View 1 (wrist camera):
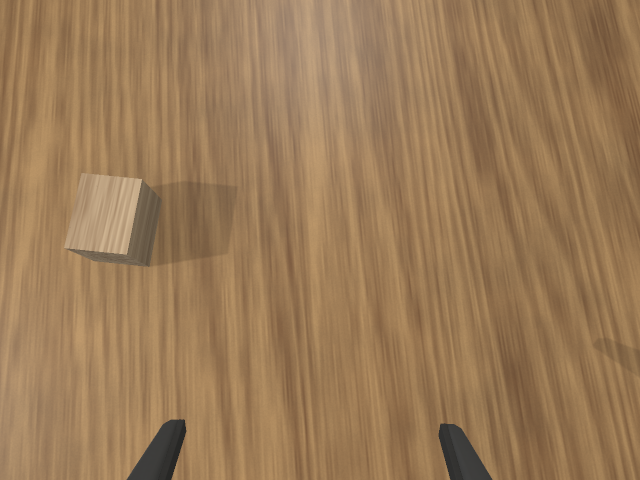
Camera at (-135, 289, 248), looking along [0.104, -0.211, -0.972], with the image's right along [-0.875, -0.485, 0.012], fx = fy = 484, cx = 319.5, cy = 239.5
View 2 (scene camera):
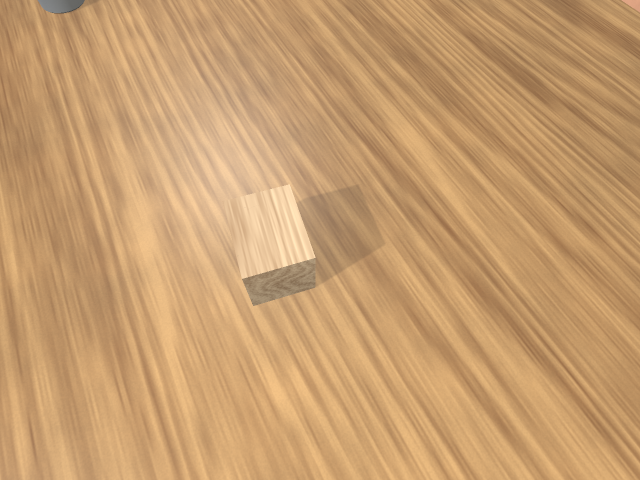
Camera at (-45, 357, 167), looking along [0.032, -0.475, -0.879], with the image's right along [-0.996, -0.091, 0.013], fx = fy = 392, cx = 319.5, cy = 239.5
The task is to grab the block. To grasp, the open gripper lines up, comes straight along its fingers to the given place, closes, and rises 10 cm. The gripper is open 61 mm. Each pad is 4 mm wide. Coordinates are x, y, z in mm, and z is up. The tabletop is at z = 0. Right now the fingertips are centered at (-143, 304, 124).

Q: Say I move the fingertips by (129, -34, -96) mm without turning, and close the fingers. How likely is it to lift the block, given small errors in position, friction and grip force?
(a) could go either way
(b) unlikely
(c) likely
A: c
